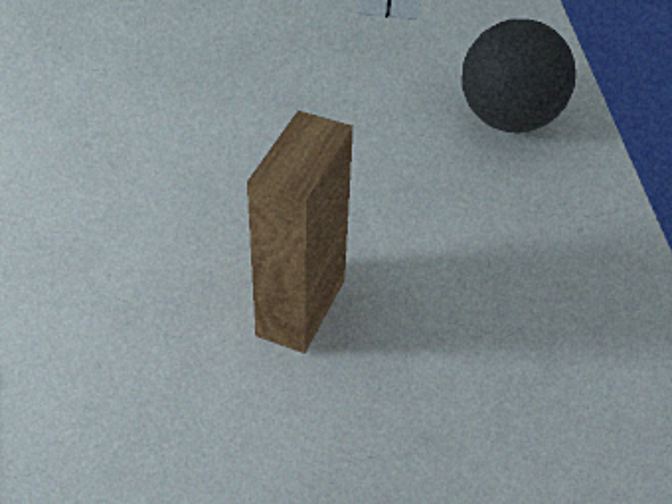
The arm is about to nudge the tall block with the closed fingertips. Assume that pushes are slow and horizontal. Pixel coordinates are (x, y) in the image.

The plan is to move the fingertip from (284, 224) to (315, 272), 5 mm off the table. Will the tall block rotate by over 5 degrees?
Yes
